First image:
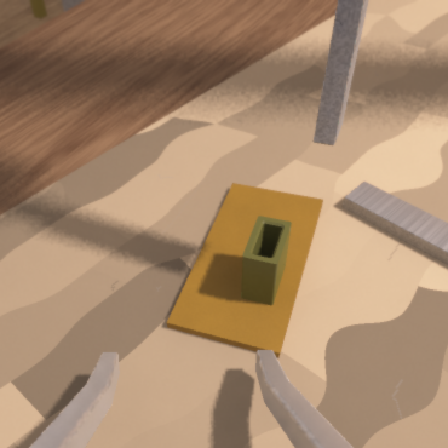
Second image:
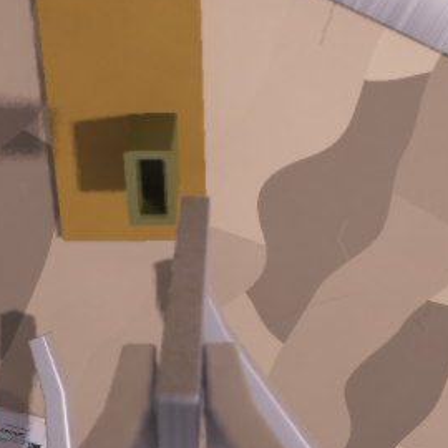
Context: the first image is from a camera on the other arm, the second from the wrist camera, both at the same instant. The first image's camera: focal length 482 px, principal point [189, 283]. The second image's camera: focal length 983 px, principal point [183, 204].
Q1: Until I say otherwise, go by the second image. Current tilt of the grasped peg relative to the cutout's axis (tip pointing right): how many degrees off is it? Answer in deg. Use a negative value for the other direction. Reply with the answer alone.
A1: 1
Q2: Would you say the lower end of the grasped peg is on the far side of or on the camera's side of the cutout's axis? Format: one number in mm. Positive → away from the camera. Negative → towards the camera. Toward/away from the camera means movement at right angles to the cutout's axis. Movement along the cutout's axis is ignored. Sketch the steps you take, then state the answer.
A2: The second image: tip at [196, 228], cutout at [150, 189]
The first image: tip at [327, 133], cutout at [267, 238]
Let g be the gap along the axis, d the offset away from the second image's camera, and s the offset to the right in the second image
s ≈ 12.3 mm
In the second image it looks 7.6 mm out along the axis: 0.49 g + 0.87 d - 0.04 s = 7.6
In the first image it looks 34.5 mm out along the axis: 0.71 g - 0.67 d - 0.22 s = 34.5
Solving: g = 39.9 mm, d = -13.2 mm
Answer: -13.2
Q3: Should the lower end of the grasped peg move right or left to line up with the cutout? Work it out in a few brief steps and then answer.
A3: Tip at [196, 228], cutout at [150, 189]
Gap along the axis ≈ 40.1 mm
Pushed straight in, it lands at [200, 151]
Its miss has a component of 45.8 px right
Scale that way ≈ 3.71 px/mm
Offset = 45.8 / 3.71 = 12.3 mm
Answer: Left
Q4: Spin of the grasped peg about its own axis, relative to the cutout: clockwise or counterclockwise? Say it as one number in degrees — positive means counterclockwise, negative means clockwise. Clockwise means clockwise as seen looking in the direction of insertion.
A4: -1
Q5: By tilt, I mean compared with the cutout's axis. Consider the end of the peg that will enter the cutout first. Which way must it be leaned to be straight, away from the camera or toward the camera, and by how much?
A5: Toward the camera, 9°
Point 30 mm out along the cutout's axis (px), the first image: [273, 173]
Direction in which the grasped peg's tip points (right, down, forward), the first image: [0.01, 0.74, 0.67]
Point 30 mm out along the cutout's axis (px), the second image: [142, 247]
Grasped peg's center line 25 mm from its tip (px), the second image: [192, 274]
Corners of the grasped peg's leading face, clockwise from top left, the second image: [183, 197], [208, 197], [208, 259], [184, 259]
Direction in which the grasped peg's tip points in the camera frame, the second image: [0.05, -0.36, 0.93]
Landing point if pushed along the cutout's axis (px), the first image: [310, 226]
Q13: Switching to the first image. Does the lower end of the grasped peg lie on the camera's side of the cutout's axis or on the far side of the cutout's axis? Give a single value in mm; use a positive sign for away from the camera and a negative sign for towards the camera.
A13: 9.5
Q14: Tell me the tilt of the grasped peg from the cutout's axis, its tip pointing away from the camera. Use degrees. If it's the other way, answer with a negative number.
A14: -9
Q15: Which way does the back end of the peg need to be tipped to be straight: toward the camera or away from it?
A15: The back end needs to be tipped toward the camera.
